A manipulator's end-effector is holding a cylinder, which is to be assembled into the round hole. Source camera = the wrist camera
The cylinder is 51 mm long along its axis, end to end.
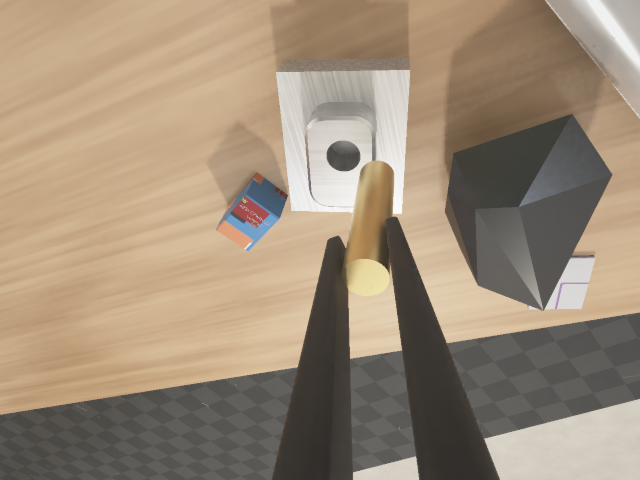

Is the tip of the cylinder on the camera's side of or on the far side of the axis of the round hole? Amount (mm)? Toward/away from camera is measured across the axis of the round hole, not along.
Camera's side, 1.3 mm
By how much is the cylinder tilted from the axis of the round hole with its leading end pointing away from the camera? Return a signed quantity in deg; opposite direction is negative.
+1.4
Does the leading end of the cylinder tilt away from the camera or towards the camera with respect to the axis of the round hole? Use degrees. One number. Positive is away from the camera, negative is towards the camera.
+1.4
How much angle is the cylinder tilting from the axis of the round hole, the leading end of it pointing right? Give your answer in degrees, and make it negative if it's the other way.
+1.4
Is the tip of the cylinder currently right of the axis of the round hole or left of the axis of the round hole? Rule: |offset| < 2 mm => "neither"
Right
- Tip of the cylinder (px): (376, 176)
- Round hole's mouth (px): (343, 156)
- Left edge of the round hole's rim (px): (326, 154)
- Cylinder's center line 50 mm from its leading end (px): (365, 276)
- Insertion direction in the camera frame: [0.13, -0.60, 0.79]
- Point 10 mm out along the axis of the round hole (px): (340, 170)
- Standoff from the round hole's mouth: 13.5 mm
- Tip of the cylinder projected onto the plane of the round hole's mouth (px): (378, 157)
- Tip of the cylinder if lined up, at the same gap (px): (339, 175)
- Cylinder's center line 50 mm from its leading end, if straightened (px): (369, 280)
